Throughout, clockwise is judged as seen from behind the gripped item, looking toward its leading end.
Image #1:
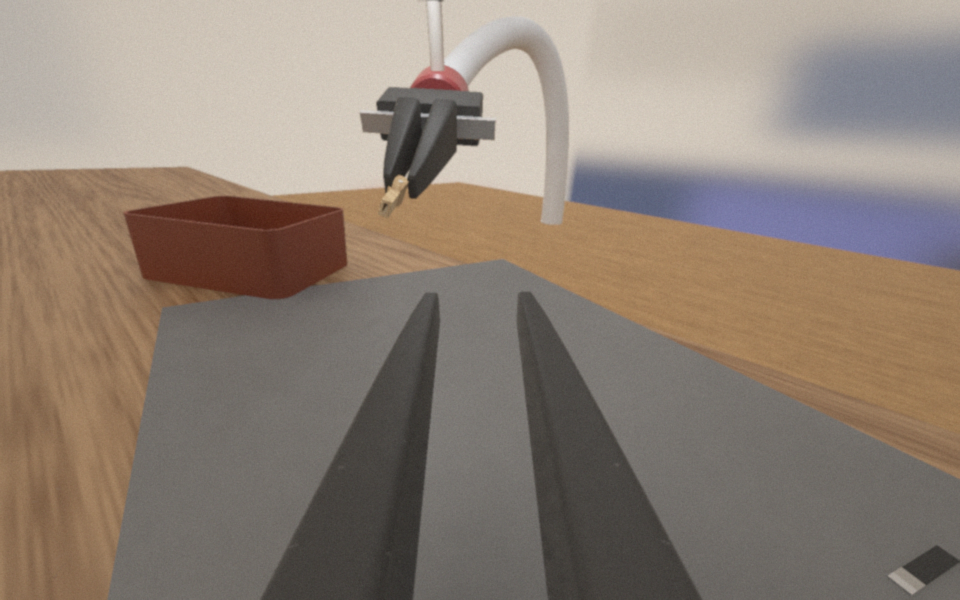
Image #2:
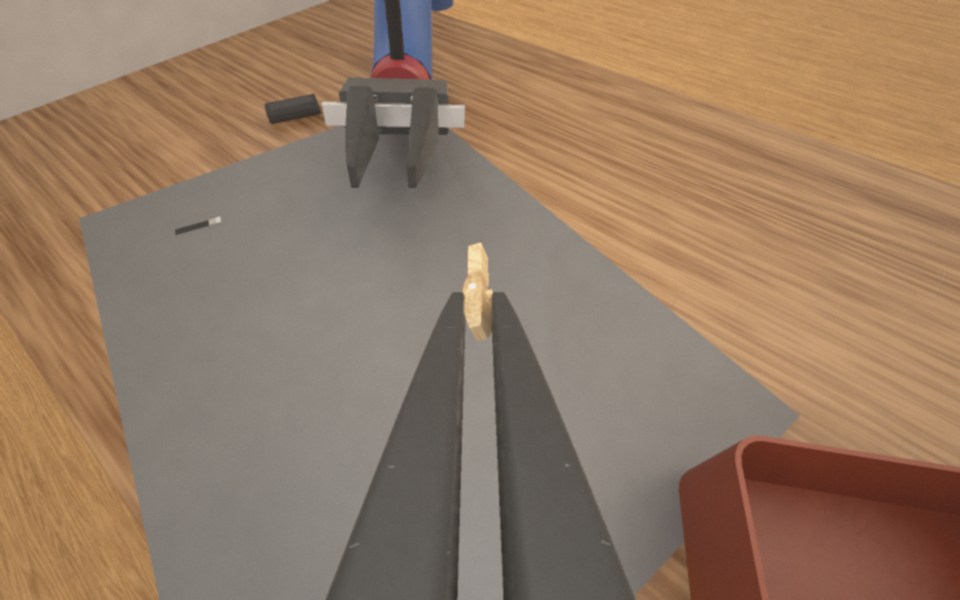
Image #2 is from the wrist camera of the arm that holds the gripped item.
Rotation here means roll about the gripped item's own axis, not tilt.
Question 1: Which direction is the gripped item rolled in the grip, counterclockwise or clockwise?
counterclockwise

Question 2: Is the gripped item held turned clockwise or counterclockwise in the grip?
counterclockwise
